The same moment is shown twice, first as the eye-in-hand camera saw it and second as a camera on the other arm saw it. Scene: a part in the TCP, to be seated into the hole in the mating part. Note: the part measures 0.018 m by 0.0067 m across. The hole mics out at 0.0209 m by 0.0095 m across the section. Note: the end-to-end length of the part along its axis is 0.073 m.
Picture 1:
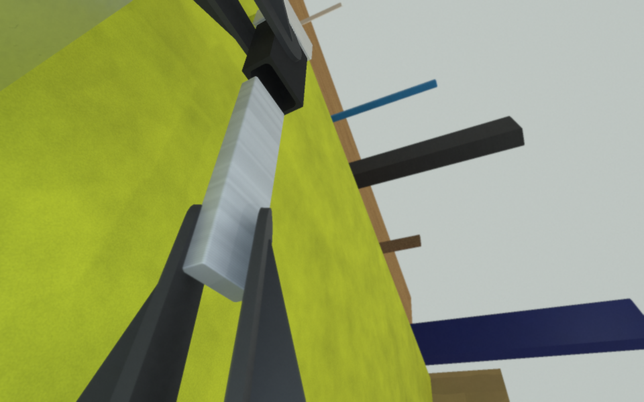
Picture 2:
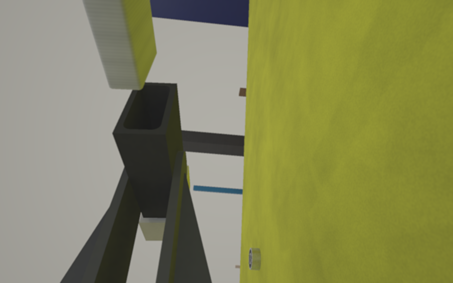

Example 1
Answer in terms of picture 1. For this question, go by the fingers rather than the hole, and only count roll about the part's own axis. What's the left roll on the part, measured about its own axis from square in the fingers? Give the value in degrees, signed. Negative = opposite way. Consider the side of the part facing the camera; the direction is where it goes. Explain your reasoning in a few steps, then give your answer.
Across its leading end, its midline runs from (248, 79) to (277, 118)
Square in the fingers, that would run from (262, 76) to (265, 120)
So it's rolled about 32° left
So: 32
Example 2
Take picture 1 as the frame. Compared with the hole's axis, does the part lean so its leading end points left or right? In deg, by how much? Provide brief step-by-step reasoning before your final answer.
Leading end at (263, 99)
50 mm back along its center line: (238, 205)
If it were straight, that would be at (240, 205)
The difference has a component of 1.2 px left
At about 3.88 px/mm, that's 1.2 / 3.88 = 0.3 mm
Its back end leans asin(0.3 / 50) = 0° that way
So: 0 degrees
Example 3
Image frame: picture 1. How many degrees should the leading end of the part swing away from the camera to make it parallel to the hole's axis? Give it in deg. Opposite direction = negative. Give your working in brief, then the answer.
If it were straight, the part would be seen about 34° from end-on
It's seen about 34° from end-on
Its back end leans 34 - 34 = 0°
So: 0
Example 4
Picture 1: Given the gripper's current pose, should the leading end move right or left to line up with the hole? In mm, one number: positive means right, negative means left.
2.8
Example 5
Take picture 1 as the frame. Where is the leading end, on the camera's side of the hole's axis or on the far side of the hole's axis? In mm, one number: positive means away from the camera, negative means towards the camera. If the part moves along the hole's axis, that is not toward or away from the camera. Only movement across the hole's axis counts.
-2.9
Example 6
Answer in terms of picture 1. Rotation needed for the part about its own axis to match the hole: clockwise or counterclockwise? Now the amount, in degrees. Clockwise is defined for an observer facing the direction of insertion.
0 degrees
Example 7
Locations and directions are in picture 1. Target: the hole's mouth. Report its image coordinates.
(273, 89)
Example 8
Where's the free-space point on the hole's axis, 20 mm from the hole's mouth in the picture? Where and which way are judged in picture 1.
(267, 119)
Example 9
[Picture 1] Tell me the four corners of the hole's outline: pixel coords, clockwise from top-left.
(247, 72), (268, 61), (297, 105), (278, 114)
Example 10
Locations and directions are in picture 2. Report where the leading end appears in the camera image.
(136, 69)
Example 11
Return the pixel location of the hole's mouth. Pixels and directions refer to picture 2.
(148, 104)
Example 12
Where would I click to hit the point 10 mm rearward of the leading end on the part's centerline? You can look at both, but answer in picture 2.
(126, 23)
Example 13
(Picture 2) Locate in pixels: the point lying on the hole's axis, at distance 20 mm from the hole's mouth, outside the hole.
(134, 31)
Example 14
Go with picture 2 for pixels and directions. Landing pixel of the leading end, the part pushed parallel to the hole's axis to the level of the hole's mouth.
(145, 113)
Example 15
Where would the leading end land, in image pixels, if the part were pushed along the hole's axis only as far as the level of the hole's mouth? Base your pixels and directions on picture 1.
(268, 81)
